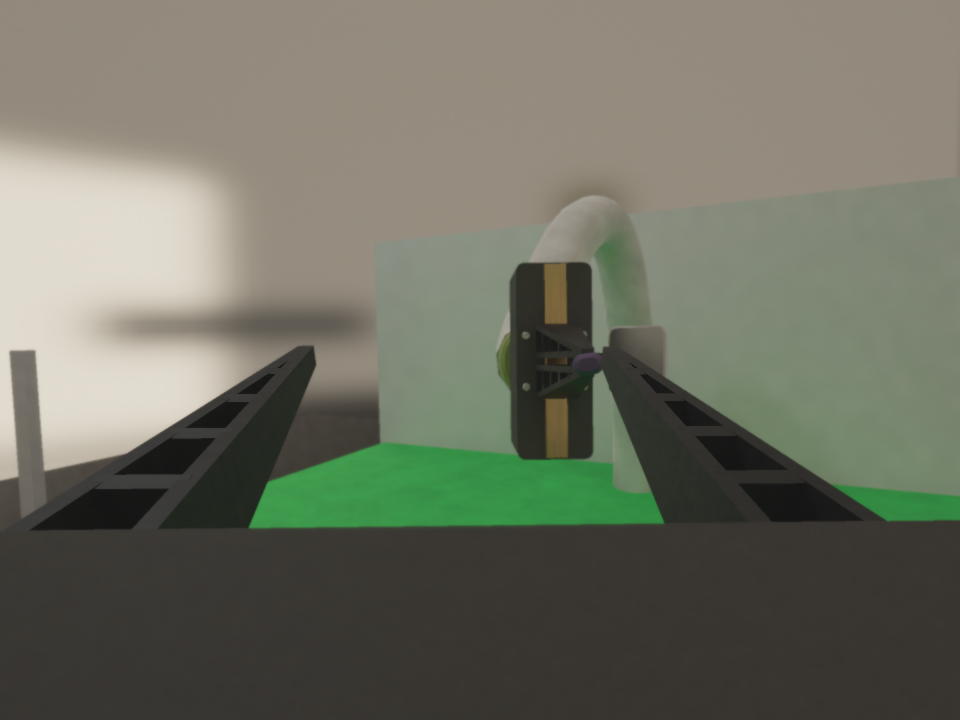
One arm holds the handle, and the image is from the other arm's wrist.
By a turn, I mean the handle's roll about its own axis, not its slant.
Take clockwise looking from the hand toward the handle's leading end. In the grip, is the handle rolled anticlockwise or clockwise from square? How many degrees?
Clockwise, 7.9 degrees
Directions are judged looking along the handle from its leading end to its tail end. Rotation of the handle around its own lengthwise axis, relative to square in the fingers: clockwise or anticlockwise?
Anticlockwise
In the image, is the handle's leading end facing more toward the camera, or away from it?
Toward
